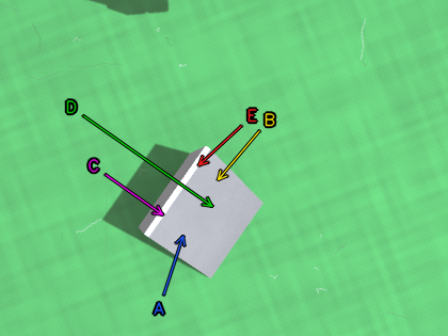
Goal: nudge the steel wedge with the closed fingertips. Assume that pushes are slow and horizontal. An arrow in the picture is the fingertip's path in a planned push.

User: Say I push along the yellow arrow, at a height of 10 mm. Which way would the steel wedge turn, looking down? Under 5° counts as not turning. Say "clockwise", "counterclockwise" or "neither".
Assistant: neither
